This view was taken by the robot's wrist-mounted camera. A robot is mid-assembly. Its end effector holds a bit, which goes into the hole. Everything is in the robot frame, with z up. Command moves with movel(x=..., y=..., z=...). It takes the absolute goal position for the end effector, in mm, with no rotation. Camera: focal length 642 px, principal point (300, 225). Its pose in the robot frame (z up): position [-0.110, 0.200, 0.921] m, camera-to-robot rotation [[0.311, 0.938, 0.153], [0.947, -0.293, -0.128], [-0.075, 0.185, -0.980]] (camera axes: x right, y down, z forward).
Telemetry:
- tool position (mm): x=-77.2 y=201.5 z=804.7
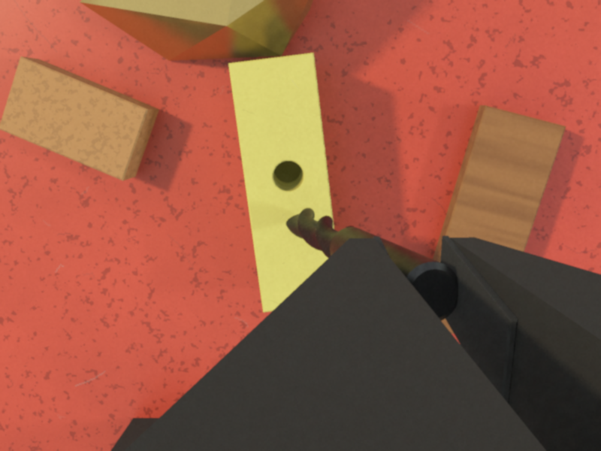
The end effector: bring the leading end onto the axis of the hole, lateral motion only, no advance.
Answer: movel(x=-92.2, y=202.3, z=804.9)
